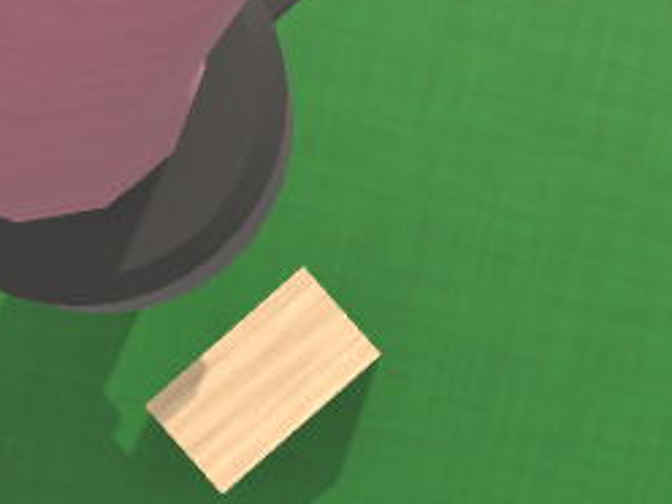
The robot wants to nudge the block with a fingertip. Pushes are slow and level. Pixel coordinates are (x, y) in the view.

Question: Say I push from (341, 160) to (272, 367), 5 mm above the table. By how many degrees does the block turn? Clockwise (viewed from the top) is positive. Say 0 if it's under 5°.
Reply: 0
